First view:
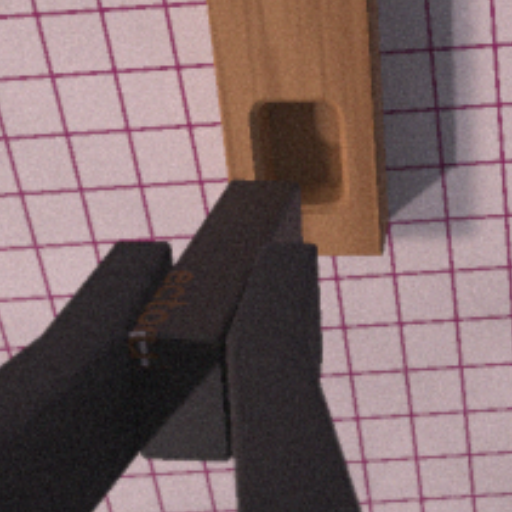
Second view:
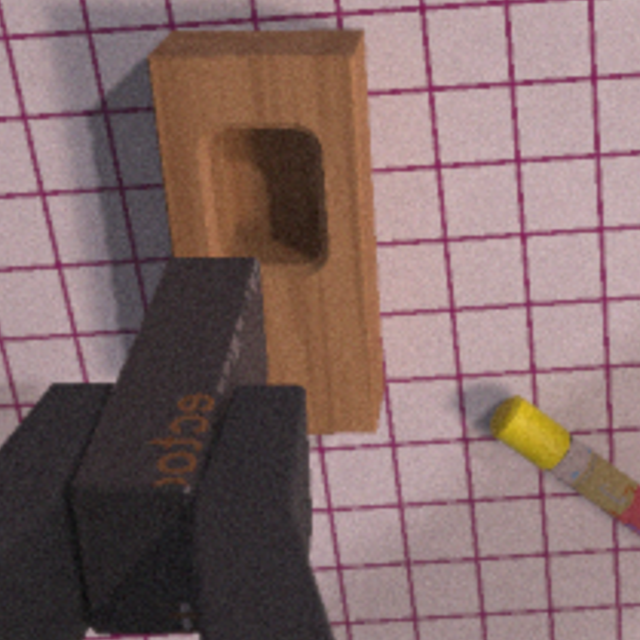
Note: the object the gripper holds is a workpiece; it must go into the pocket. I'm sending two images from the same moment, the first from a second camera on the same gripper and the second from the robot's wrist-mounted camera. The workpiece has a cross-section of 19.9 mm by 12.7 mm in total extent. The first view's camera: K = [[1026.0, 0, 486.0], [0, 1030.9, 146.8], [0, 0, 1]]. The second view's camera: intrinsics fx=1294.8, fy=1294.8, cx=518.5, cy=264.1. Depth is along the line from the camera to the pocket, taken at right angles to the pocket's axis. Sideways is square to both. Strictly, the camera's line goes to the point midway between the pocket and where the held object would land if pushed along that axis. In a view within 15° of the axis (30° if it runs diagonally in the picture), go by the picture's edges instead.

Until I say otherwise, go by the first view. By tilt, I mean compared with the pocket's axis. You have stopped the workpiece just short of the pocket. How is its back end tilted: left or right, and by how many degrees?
Left, 3°
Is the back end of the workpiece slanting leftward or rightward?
It slants leftward.
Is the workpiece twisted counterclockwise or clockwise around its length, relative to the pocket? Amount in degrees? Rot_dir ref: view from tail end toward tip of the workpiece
2 deg clockwise
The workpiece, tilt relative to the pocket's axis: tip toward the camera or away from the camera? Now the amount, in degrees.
2 deg away
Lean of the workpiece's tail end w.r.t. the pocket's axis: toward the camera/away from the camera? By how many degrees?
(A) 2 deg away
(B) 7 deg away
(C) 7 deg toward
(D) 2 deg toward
D
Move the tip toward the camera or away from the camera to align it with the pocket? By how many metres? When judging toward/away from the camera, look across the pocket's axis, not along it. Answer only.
0.0027 m away
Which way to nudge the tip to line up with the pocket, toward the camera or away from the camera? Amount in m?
0.0027 m away
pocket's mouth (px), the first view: (300, 157)
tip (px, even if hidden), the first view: (267, 230)
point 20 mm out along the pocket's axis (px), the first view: (284, 199)
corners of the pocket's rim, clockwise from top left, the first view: (254, 104), (336, 103), (343, 207), (265, 208)
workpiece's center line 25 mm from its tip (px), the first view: (231, 299)
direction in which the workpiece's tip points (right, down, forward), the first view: [0.03, -0.35, 0.93]
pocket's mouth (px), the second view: (264, 201)
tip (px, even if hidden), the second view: (219, 319)
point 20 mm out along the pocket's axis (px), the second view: (242, 249)
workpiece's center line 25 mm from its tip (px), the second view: (187, 420)
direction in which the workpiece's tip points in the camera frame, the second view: [-0.05, -0.46, 0.89]
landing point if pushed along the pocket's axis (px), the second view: (264, 217)
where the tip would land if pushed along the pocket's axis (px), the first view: (300, 144)
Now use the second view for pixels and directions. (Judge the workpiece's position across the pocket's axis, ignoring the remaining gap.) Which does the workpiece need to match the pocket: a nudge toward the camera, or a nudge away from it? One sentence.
It needs a nudge toward the camera.
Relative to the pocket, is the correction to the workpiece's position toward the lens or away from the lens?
Toward the lens
